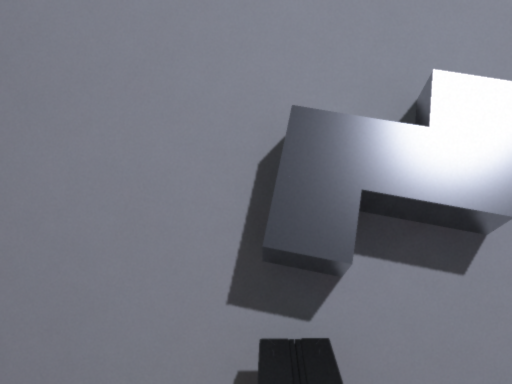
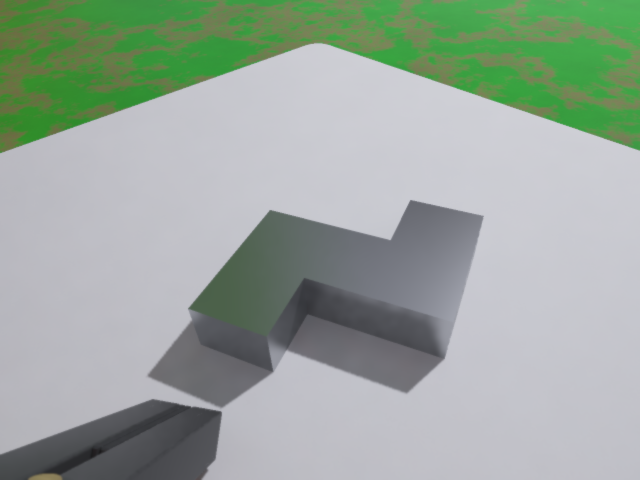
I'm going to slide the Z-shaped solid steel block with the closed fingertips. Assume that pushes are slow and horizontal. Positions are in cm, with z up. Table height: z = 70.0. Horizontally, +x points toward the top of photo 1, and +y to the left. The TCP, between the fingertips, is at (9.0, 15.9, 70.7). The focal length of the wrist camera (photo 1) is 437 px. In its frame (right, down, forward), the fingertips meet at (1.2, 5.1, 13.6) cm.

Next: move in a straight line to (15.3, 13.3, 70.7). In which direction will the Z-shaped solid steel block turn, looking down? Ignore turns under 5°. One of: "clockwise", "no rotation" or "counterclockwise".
clockwise

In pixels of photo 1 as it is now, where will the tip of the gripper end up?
(358, 172)

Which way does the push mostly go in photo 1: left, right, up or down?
up

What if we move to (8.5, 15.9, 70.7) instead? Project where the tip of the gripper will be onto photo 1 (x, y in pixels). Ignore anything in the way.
(294, 372)

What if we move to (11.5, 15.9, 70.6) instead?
(291, 277)
